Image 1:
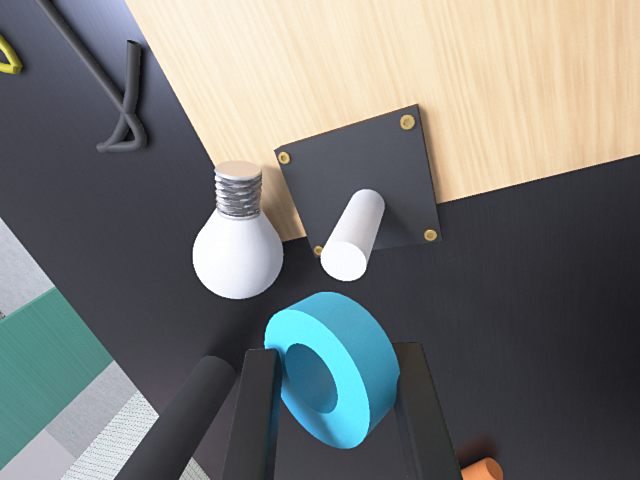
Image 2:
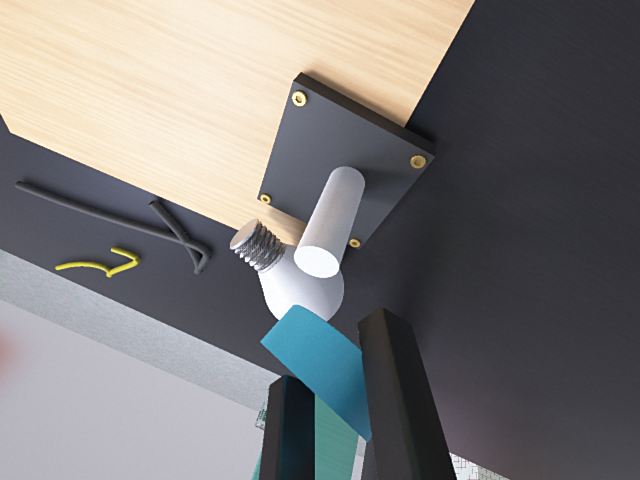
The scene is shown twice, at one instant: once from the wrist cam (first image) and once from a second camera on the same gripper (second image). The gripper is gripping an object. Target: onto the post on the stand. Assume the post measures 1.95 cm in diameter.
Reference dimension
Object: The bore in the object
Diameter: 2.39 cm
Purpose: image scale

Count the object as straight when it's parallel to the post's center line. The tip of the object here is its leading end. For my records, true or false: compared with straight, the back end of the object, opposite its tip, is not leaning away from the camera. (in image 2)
False
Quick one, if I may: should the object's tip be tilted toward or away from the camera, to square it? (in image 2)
Away
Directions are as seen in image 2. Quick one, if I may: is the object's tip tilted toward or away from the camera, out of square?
Toward
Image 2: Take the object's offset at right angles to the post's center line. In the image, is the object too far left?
No
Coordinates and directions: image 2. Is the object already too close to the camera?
No
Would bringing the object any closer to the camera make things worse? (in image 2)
No
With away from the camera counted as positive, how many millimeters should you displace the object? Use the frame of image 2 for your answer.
-2.7 mm
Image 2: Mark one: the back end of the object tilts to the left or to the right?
left
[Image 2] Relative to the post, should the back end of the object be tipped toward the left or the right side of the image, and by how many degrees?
Toward the right side, 22 degrees
